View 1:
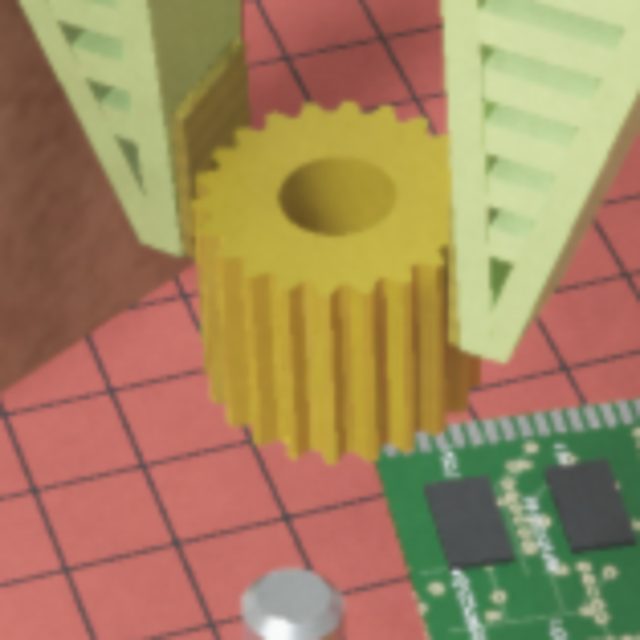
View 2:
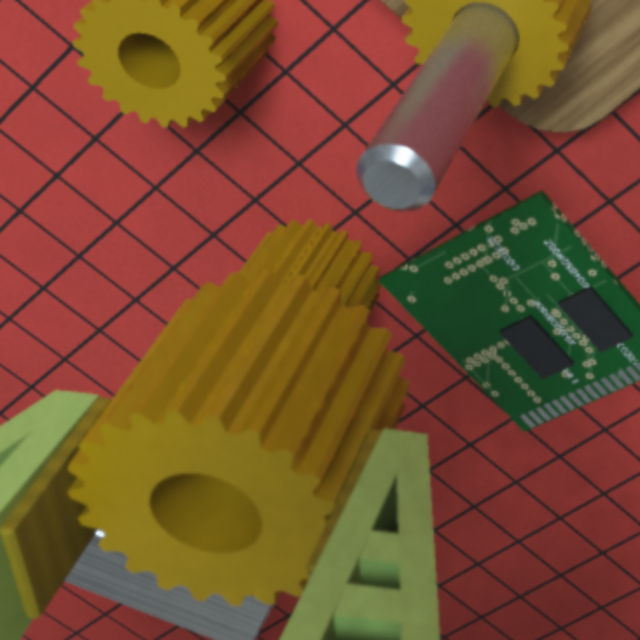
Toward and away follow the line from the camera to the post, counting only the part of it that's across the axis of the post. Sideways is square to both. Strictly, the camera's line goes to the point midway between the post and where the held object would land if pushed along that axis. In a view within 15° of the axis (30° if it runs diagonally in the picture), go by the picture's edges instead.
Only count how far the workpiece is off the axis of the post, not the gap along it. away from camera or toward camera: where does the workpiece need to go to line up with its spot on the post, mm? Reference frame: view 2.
toward camera, 5.5 mm

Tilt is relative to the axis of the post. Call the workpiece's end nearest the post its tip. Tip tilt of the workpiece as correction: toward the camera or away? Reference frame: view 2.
As correction, the tip should be tilted 2° toward the camera.
